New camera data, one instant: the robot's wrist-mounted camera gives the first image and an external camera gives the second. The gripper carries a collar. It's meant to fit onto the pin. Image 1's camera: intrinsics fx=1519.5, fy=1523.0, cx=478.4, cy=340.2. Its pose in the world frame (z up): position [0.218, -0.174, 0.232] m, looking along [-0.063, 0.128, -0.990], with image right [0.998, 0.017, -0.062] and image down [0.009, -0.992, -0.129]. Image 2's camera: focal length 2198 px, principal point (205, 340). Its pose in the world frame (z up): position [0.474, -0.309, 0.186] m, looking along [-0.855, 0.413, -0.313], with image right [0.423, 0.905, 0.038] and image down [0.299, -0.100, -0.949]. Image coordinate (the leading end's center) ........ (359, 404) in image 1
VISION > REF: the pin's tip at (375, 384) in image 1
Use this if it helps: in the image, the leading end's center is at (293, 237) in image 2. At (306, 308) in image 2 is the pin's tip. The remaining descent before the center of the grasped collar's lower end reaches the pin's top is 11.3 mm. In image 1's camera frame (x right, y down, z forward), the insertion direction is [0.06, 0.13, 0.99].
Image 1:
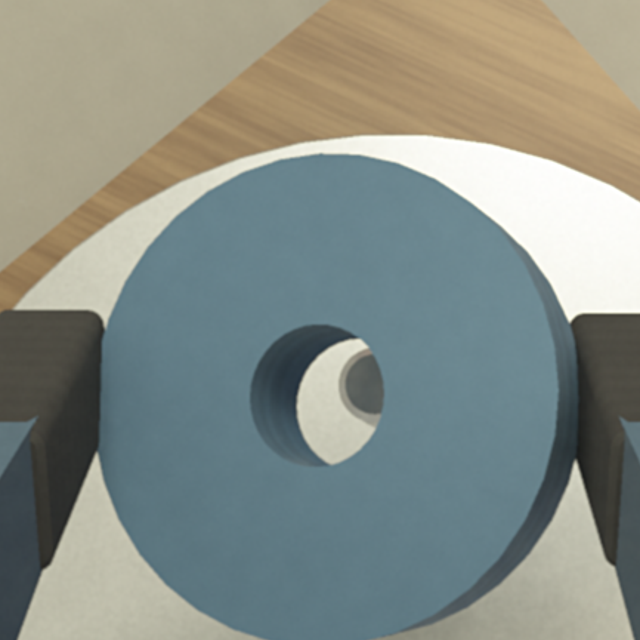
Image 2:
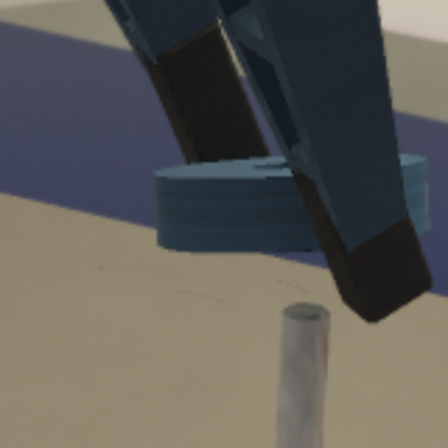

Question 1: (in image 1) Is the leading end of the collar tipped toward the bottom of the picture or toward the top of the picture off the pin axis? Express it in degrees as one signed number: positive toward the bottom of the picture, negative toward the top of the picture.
-1
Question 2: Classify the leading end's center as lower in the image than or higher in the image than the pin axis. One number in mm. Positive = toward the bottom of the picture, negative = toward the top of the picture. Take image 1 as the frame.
3
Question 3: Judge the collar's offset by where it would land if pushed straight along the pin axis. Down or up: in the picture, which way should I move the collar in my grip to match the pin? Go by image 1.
up
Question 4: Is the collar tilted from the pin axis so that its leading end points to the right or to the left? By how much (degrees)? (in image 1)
11 degrees right
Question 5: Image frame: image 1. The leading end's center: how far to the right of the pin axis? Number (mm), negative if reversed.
0
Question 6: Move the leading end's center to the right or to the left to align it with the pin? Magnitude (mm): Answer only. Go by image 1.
0 mm
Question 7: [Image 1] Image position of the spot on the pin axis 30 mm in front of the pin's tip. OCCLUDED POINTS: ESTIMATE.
(323, 344)
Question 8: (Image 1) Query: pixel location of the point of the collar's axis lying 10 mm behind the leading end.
(318, 395)
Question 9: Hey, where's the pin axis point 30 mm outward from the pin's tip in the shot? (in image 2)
(317, 110)
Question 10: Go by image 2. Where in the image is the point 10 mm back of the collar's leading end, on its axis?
(289, 169)
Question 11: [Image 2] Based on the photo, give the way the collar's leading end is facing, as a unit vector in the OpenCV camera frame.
[0.06, 0.99, 0.15]
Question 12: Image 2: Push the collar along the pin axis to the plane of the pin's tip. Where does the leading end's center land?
(289, 310)
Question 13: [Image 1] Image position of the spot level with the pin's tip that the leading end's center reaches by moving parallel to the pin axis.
(375, 415)
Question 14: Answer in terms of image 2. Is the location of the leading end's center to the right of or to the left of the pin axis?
left
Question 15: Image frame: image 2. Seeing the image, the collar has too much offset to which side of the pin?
The left
